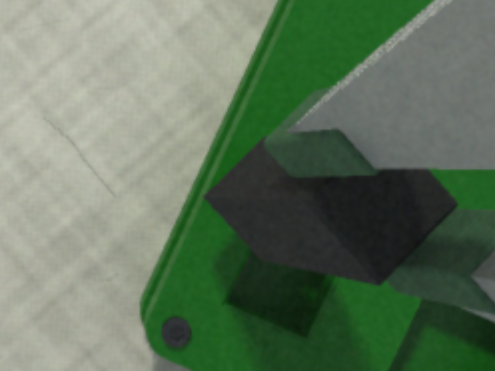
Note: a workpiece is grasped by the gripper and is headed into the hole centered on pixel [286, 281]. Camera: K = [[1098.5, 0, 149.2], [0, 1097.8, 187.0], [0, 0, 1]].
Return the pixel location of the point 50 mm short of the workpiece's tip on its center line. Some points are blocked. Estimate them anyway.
[382, 202]
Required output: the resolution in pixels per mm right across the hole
5.5
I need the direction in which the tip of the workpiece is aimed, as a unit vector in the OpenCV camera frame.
[-0.19, 0.00, 0.98]
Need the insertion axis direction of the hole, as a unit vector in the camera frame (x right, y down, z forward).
[-0.07, -0.10, 0.99]
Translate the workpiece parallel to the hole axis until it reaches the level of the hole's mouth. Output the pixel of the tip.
[248, 189]
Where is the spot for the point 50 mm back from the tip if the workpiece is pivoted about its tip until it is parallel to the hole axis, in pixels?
[333, 245]
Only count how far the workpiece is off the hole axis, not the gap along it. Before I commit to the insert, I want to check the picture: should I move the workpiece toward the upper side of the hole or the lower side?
Move it toward the lower side in the picture.
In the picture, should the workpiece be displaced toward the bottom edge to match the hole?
Yes
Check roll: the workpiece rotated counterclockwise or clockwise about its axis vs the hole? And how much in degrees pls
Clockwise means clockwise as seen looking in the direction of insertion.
Clockwise, 23°
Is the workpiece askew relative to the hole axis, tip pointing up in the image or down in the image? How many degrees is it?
Down, 6°
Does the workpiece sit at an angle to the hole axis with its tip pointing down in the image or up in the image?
Down
